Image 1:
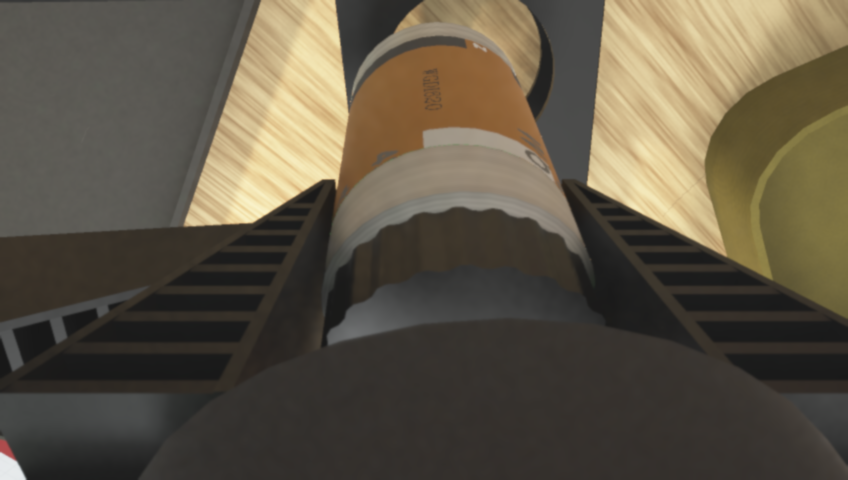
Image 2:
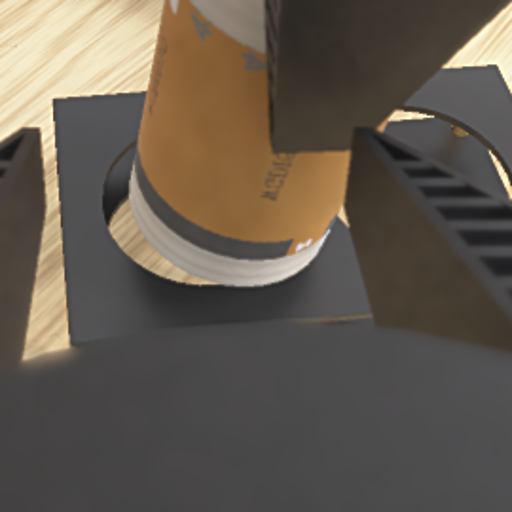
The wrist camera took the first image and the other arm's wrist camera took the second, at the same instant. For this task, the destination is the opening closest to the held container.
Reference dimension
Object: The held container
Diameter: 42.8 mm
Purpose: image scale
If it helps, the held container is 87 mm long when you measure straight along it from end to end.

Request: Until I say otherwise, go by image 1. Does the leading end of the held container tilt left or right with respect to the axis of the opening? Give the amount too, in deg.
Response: 0 deg
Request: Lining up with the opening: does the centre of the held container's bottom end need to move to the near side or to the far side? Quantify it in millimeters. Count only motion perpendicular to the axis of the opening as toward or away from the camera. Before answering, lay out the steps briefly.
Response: Image 1: leading end at (435, 103), opening at (468, 78)
Image 2: leading end at (227, 205), opening at (201, 197)
Let g be the gap along the axis, d the offset away from image 1's camera, and s the offset to the right in image 1
s ≈ -9.5 mm
In image 1 it looks 3.8 mm out along the axis: 0.28 g + 0.95 d + 0.1 s = 3.8
In image 2 it looks -1.0 mm out along the axis: 0.59 g + 0.3 d + 0.75 s = -1.0
Solving: g = 9.2 mm, d = 2.3 mm
So: near side, 2.3 mm
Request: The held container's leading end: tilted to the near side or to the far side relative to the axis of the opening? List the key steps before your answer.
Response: Leading end at (435, 103)
50 mm back along its center line: (448, 217)
If it were straight, that would be at (441, 189)
The difference has a component of 29.8 px to the far side
At about 4.76 px/mm, that's 29.8 / 4.76 = 6.3 mm
Its tail end leans asin(6.3 / 50) = 7° that way, so its leading end points to the near side
So: near side
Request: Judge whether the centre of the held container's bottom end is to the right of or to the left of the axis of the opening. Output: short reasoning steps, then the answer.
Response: Leading end at (435, 103), opening at (468, 78)
Gap along the axis ≈ 9.3 mm
Pushed straight in, it lands at (434, 92)
Its miss has a component of 35.6 px left
Scale that way ≈ 3.73 px/mm
Offset = 35.6 / 3.73 = 9.5 mm
So: left
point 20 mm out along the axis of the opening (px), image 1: (474, 101)
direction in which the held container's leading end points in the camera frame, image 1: [-0.03, -0.60, 0.80]
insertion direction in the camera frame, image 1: [0.00, -0.50, 0.87]
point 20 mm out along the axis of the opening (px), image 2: (208, 141)
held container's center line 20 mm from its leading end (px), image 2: (248, 144)
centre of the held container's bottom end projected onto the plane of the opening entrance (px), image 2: (223, 229)
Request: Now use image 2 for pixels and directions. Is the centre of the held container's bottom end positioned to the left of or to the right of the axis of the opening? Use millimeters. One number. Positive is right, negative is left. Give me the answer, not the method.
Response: 5.8
